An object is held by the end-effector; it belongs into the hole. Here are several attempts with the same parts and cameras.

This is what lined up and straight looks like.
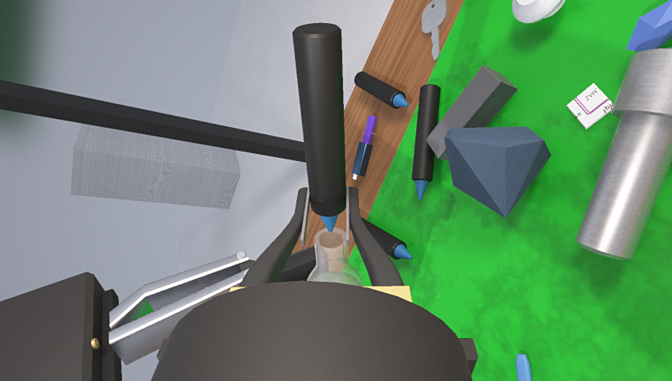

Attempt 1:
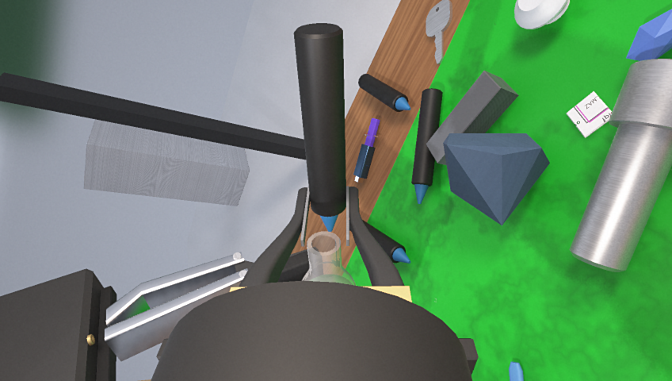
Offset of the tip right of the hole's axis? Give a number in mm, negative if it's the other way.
4

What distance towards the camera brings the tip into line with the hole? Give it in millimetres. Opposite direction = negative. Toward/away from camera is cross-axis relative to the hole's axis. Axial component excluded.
0

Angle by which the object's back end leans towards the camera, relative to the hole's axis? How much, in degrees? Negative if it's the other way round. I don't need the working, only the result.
0

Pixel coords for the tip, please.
(330, 230)

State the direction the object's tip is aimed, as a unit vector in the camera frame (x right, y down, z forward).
[0.03, 0.79, 0.61]

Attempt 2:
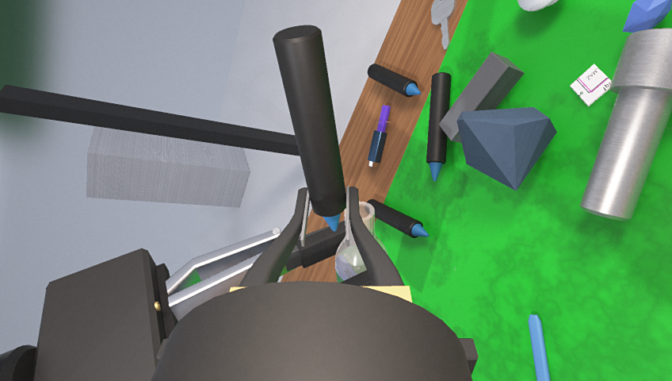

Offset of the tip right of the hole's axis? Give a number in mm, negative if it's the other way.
-14

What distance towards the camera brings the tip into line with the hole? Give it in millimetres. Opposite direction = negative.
-24

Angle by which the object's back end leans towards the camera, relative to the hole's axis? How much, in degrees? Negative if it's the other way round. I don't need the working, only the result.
1

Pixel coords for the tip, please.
(334, 229)

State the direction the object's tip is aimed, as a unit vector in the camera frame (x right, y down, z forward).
[0.13, 0.77, 0.62]
